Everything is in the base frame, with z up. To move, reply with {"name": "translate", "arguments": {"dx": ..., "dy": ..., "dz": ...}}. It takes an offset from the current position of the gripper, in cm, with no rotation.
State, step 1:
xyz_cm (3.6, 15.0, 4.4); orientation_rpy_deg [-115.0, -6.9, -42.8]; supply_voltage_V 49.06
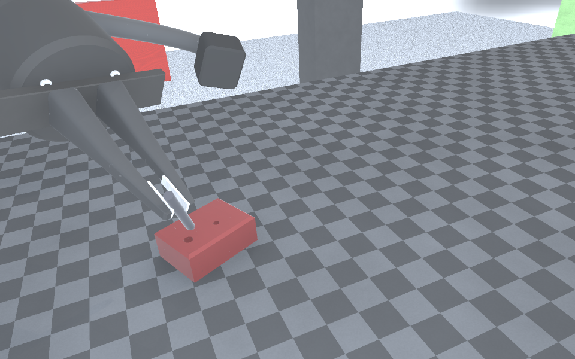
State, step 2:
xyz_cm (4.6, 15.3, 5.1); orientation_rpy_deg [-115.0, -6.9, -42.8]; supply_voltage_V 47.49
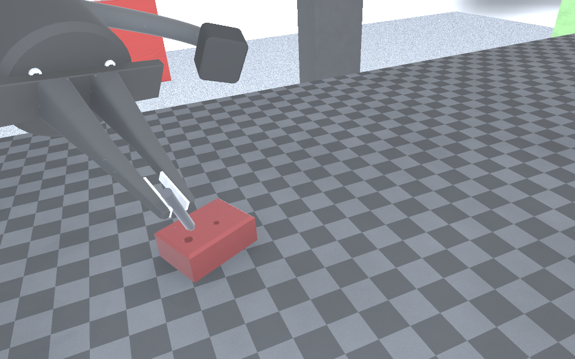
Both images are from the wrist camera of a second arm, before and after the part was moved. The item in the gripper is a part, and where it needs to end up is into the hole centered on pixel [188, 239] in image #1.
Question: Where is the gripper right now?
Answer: (4.6, 15.3, 5.1)
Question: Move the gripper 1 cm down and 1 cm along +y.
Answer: {"name": "translate", "arguments": {"dx": 0.0, "dy": 1.0, "dz": -1.0}}
